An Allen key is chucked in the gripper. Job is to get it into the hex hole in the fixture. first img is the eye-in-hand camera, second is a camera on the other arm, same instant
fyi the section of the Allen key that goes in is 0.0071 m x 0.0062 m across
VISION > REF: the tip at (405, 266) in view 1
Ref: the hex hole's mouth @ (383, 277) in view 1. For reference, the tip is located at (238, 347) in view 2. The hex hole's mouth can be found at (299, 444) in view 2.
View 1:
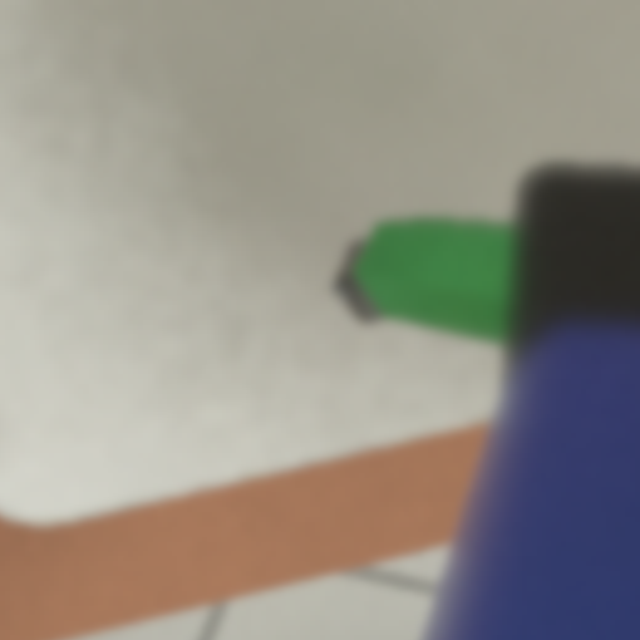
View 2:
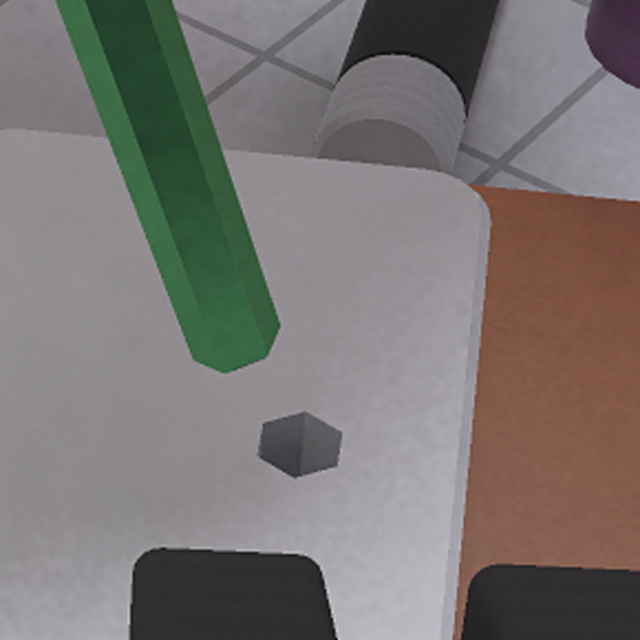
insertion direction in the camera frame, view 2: [0.03, 0.60, 0.80]
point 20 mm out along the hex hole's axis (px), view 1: (463, 404)
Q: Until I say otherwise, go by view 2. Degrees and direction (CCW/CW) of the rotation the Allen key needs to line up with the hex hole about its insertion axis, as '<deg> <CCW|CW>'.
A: 8 CCW
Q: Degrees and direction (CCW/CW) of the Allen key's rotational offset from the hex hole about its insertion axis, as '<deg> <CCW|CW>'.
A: 8 CW
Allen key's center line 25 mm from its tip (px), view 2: (133, 54)
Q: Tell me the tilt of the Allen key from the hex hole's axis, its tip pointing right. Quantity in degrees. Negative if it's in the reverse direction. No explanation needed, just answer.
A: 19
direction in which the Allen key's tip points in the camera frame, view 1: [-0.33, -0.04, 0.94]
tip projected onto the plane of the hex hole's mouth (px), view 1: (367, 208)
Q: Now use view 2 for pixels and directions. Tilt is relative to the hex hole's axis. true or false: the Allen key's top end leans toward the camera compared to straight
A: false
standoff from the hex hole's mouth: 10.3 mm
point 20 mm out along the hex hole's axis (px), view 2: (318, 253)
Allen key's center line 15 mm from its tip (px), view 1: (479, 277)
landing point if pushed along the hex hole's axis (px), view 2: (233, 440)
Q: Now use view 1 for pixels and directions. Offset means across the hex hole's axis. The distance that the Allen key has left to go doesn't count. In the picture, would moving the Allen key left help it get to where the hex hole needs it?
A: No
